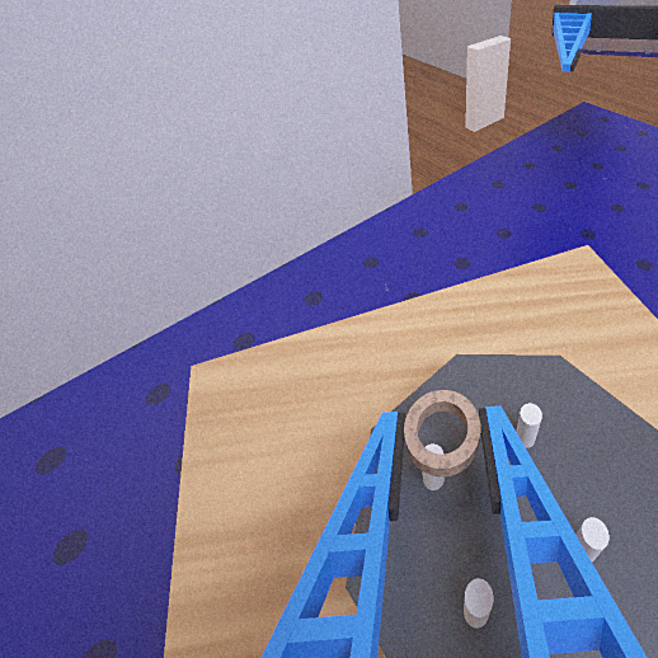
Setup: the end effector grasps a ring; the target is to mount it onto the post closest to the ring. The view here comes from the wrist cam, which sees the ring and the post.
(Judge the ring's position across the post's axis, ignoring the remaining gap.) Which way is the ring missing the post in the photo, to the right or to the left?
It's missing it to the right.

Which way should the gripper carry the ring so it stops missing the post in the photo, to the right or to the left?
It should carry it to the left.

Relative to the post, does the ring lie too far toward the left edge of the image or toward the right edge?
It lies too far toward the right edge.

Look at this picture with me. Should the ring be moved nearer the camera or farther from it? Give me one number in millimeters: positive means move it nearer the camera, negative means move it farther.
+4.9 mm

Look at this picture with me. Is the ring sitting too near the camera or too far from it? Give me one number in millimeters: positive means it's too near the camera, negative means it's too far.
-4.9 mm

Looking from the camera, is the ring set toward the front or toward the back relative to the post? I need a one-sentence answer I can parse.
It is set toward the back.
